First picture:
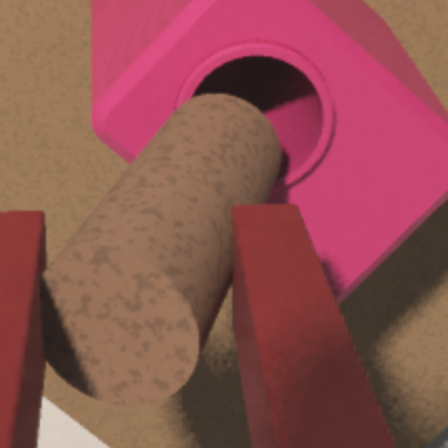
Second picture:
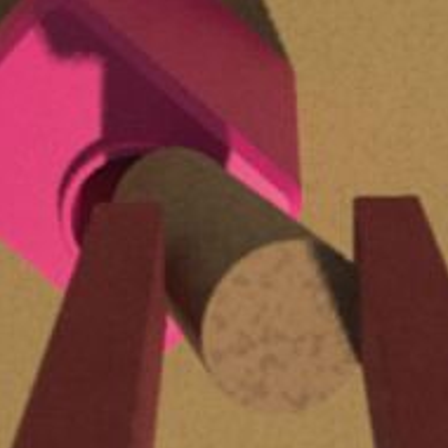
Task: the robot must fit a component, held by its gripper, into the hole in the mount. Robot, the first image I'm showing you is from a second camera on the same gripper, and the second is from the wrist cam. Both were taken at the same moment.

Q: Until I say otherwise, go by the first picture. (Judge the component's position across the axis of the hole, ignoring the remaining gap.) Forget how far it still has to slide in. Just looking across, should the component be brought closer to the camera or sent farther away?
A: closer

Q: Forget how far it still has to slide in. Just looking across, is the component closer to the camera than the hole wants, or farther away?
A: farther away

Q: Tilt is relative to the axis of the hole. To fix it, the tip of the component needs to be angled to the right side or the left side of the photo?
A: It needs to be angled to the left side.

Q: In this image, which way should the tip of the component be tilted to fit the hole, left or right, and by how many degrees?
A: Left, 20 degrees

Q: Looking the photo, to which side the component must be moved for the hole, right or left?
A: Right
